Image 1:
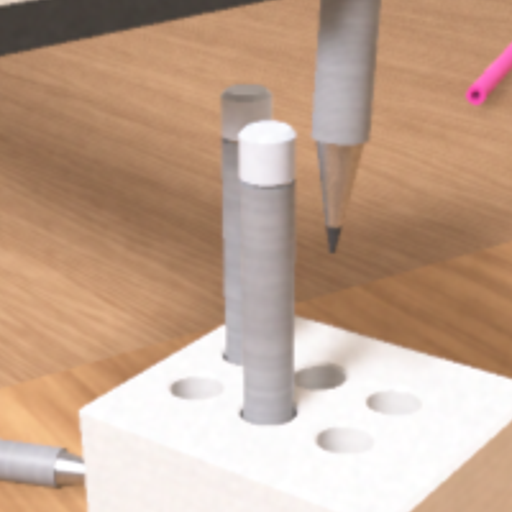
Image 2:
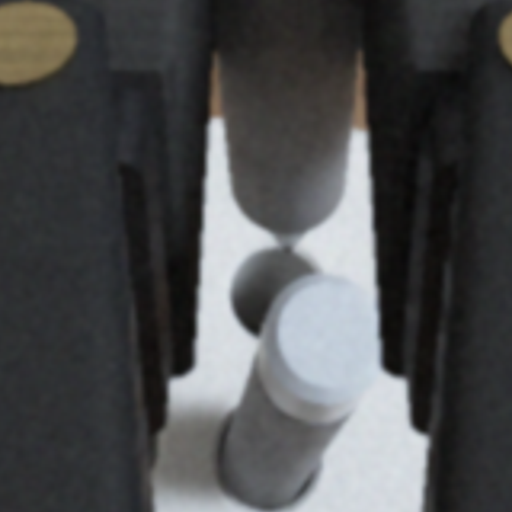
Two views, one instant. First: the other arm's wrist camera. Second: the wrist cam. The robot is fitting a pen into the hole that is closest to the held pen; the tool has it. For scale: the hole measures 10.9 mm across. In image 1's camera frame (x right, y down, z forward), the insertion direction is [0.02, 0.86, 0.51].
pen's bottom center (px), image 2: x=288, y=247
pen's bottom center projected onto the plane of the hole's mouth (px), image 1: x=327, y=425
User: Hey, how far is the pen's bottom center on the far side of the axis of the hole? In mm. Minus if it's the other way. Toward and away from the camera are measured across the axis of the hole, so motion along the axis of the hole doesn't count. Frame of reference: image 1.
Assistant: +4.1
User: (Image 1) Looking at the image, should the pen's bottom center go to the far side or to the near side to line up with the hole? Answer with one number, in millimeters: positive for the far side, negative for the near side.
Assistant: -4.1
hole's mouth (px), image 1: x=345, y=437
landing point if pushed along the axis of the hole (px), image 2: x=258, y=336
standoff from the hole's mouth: 34.3 mm
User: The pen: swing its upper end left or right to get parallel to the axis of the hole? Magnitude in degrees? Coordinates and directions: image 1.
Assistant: left, 3 degrees
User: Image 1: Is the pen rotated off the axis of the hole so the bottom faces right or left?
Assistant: left
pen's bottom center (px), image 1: x=332, y=252
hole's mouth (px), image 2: x=276, y=292
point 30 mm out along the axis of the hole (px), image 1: x=350, y=285
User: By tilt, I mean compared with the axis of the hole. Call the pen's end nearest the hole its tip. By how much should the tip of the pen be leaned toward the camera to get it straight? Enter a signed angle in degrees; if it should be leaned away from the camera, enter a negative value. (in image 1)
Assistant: -5°
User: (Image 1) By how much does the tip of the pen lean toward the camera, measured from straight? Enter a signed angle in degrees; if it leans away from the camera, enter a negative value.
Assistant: 5°
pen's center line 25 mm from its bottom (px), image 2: x=288, y=152
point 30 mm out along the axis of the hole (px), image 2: x=303, y=210
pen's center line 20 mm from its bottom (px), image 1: x=340, y=135
